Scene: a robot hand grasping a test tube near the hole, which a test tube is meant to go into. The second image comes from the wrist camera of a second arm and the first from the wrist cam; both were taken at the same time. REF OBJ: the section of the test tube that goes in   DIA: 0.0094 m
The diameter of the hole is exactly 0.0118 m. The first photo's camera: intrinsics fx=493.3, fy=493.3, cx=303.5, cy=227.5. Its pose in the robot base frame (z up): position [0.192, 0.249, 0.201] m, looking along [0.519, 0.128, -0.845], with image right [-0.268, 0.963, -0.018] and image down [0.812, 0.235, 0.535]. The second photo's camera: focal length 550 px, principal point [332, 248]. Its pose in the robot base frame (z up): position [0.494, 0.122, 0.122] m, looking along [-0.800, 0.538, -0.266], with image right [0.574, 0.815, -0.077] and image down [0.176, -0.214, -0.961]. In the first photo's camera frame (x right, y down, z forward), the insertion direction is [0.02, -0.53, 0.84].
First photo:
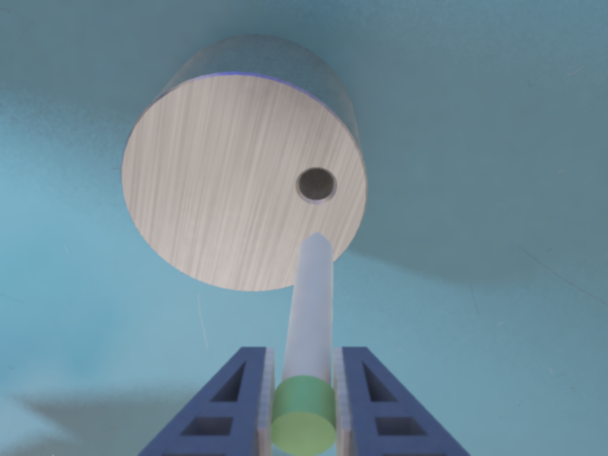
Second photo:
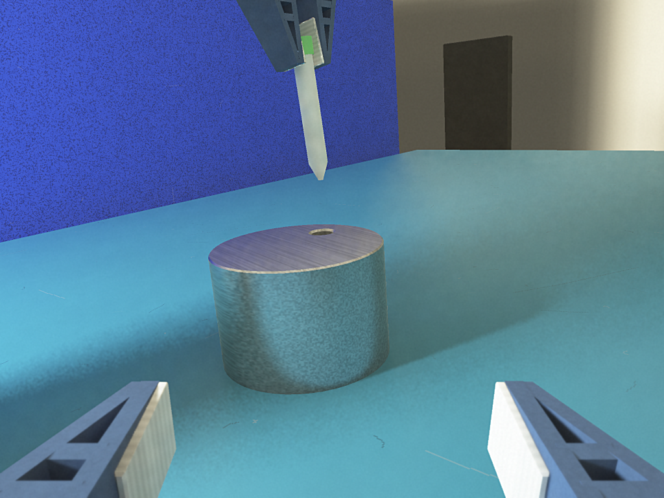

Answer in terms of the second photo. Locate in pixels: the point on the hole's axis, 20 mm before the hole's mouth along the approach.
[318, 193]
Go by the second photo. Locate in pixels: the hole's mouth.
[322, 231]
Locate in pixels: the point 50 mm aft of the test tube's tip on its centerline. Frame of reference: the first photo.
[307, 362]
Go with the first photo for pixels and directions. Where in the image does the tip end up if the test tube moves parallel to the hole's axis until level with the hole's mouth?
[316, 191]
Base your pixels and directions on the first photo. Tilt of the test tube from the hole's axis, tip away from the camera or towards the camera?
Away
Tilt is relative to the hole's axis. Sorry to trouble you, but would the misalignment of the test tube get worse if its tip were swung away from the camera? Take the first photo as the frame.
Yes
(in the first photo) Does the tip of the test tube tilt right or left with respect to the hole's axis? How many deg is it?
Right, 2°
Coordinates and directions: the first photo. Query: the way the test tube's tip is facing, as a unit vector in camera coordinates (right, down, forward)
[0.06, -0.49, 0.87]
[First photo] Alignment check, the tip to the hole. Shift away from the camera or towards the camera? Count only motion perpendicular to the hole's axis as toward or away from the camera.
Towards
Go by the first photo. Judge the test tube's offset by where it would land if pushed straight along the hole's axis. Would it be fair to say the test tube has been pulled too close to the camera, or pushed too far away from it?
pushed
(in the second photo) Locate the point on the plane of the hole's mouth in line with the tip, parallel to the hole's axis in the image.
[325, 232]
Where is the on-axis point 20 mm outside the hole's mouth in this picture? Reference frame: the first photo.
[316, 217]
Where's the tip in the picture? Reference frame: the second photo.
[320, 179]
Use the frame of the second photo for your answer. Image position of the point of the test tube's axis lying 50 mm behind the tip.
[305, 75]
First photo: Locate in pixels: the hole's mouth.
[316, 186]
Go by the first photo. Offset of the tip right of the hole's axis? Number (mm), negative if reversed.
0
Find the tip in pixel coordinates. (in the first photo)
[317, 235]
